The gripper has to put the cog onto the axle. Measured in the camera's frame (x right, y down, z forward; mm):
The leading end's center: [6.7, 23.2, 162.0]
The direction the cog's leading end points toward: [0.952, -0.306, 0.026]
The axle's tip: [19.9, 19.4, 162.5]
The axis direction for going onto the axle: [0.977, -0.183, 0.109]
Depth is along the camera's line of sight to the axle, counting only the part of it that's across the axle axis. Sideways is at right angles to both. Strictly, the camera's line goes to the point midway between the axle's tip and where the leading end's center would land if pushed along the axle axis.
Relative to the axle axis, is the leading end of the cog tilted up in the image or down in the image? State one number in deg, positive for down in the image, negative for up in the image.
-6
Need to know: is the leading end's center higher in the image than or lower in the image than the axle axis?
lower
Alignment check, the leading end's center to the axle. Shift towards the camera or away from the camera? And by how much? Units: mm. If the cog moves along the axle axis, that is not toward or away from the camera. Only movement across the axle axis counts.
1.2 mm towards
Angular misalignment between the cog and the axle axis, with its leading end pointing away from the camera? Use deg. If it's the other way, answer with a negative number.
-6
